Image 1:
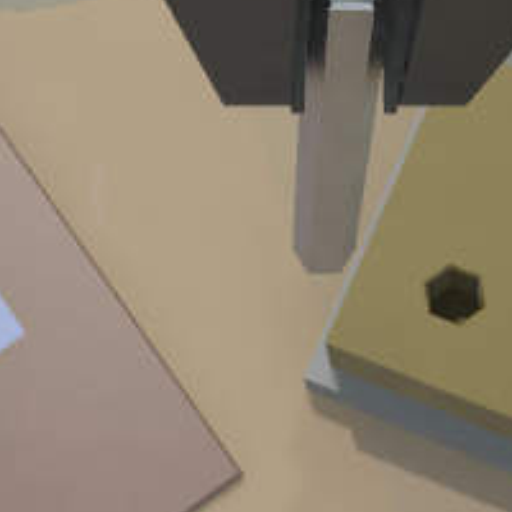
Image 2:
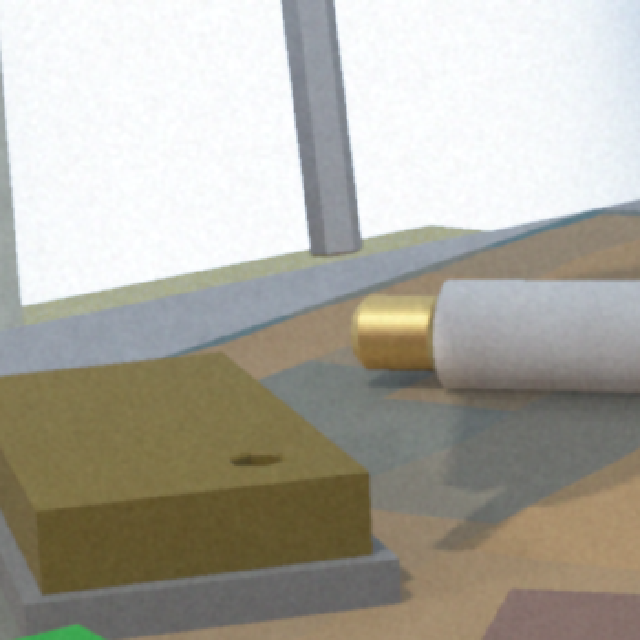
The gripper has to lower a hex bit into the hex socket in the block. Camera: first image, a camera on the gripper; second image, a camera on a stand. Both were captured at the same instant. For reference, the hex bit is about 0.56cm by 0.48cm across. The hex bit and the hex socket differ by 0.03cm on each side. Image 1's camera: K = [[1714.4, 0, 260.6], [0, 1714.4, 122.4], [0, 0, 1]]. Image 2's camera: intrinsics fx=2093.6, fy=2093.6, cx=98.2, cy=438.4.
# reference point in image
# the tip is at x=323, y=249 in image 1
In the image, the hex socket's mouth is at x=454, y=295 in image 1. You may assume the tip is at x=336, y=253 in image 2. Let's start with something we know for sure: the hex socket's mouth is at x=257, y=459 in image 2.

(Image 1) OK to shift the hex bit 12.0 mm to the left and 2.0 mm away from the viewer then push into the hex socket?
No. That move goes the wrong way. Tilt the hex bit's back end 6° to the left, pivoting on its tip. Turn it 24° clockwise, as seen from its back end. Move the hex bit 12.0 mm to the right and 2.0 mm away from the viewer. Then slide it straight in.

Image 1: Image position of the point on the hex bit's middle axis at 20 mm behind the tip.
x=332, y=163

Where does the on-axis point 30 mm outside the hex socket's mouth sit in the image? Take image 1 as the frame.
x=456, y=189

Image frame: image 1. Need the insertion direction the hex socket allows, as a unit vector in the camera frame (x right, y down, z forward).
[0.10, 0.39, 0.91]

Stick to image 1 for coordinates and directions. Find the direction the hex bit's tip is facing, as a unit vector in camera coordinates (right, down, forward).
[0.00, 0.40, 0.92]

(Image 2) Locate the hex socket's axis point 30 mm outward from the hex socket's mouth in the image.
x=242, y=185

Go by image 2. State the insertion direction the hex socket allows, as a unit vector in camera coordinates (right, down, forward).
[0.07, 0.97, 0.24]

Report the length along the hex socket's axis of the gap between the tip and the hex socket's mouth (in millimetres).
23.4

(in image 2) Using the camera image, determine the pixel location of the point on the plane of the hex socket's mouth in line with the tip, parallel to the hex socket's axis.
x=346, y=473

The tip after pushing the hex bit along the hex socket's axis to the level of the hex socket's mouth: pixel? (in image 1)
x=338, y=324
